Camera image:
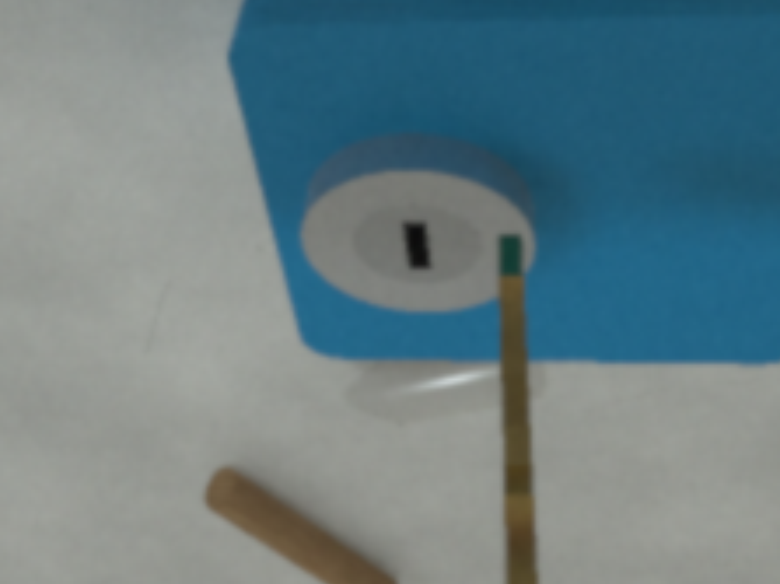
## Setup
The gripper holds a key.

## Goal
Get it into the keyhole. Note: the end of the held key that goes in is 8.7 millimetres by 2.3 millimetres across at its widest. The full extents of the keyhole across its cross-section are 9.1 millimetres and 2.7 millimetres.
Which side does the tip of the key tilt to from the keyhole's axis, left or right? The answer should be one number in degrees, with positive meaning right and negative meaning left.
0
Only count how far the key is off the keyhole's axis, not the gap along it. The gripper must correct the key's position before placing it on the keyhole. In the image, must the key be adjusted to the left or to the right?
To the left
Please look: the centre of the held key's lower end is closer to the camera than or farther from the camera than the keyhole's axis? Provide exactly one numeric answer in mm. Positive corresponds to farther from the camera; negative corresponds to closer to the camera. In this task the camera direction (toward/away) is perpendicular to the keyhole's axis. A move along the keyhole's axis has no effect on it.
-14
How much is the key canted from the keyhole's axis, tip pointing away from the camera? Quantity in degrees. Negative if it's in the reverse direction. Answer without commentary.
0
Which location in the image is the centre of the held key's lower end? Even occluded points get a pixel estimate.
(510, 243)
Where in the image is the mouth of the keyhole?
(417, 245)
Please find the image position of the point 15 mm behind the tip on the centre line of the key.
(516, 405)
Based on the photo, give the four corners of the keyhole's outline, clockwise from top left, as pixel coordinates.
(402, 221), (425, 221), (431, 269), (409, 269)
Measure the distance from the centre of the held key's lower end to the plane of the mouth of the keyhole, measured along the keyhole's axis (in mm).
8
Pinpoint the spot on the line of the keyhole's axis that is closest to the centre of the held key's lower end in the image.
(413, 316)
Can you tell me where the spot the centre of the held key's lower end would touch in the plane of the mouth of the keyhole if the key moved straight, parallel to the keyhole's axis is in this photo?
(507, 171)
